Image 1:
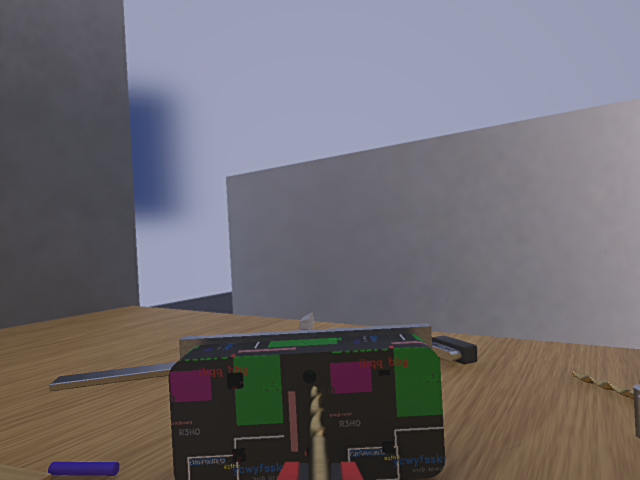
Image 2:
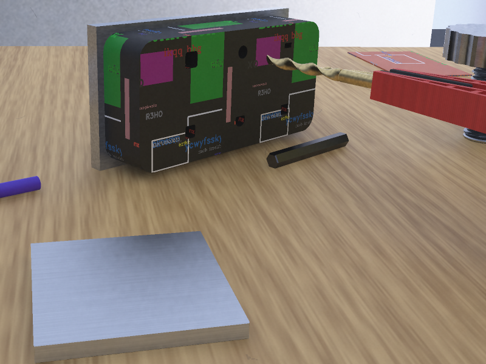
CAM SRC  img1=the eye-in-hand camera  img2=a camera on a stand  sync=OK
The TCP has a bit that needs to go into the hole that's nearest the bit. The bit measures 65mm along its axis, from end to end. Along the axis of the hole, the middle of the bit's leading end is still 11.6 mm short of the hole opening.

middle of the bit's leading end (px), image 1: [317, 392]
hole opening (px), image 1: [309, 376]
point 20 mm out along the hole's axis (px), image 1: [308, 397]
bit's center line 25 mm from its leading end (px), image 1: [318, 425]
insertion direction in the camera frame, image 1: [0.00, 0.00, 1.00]
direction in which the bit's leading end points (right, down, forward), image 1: [-0.02, -0.01, 1.00]
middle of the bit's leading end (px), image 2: [268, 59]
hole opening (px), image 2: [242, 52]
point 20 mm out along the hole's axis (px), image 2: [280, 59]
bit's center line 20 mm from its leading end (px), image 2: [308, 68]
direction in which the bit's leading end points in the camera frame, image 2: [-0.74, -0.26, 0.62]
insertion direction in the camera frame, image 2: [-0.73, -0.26, 0.63]
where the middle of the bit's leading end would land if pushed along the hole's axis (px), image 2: [247, 55]
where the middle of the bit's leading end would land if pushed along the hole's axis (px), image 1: [317, 380]

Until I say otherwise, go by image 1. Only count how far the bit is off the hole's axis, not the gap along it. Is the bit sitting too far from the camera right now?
Yes

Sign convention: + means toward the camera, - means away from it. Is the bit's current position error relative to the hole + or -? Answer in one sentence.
The error is -.

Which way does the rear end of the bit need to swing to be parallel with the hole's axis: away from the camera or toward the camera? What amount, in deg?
0°

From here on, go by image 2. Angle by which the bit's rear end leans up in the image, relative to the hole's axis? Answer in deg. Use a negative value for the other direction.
0

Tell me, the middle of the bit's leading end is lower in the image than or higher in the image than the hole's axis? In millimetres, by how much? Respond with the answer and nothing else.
1 mm lower

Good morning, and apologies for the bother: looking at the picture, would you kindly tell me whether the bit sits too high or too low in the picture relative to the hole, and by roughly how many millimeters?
Too low, by 1 mm

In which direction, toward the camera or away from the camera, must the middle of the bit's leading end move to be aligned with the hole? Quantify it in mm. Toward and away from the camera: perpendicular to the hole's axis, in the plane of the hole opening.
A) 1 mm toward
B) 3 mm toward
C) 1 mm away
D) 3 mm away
B

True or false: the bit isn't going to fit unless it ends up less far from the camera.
True
